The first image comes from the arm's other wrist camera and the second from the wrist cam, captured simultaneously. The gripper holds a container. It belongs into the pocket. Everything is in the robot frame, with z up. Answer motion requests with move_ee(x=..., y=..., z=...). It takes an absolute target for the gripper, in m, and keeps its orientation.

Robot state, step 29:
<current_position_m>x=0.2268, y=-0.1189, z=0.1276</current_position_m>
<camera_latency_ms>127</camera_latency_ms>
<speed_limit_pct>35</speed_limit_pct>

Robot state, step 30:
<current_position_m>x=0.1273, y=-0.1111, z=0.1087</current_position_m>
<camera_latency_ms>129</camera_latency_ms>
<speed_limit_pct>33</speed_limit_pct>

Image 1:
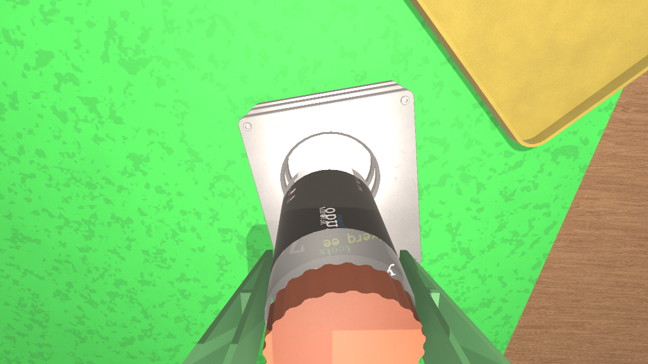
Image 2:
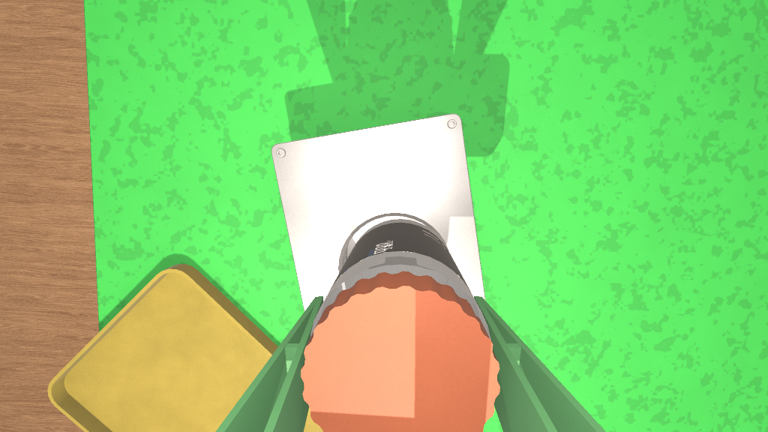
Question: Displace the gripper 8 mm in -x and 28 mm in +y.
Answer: move_ee(x=0.1193, y=-0.0831, z=0.1087)
